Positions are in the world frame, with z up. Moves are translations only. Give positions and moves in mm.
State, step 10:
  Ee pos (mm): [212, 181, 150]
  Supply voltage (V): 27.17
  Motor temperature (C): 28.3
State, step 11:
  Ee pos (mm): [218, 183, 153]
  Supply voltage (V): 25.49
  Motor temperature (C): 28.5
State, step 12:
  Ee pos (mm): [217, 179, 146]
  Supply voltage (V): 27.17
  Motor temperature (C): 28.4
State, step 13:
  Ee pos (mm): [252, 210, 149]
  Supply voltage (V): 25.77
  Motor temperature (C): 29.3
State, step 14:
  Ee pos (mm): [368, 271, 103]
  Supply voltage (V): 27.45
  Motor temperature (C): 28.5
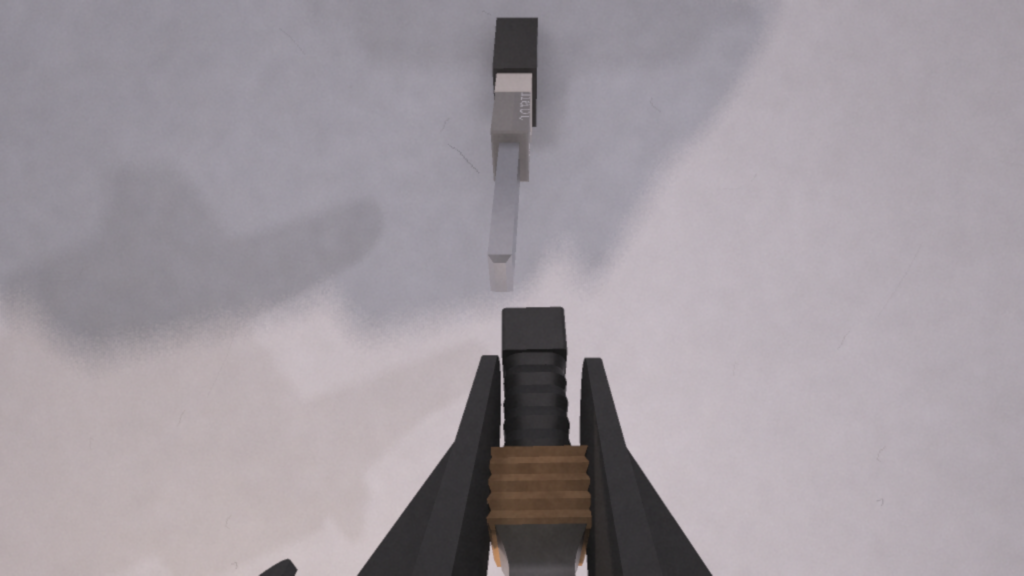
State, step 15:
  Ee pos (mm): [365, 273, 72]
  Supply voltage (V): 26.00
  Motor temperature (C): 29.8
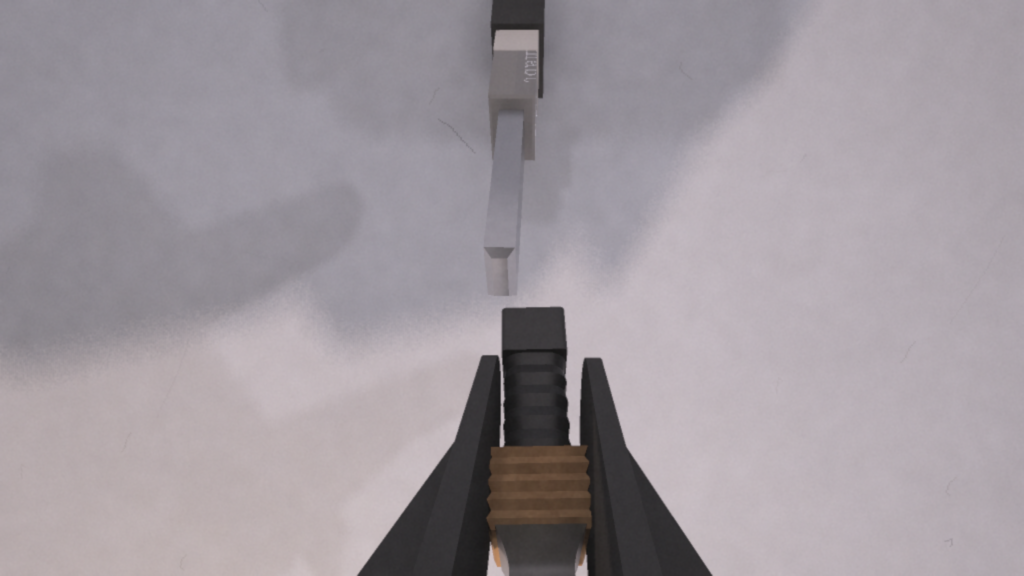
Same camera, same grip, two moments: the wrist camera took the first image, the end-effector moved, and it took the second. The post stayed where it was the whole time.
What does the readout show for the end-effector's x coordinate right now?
365
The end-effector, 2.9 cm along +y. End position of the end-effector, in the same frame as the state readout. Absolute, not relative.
[365, 302, 72]
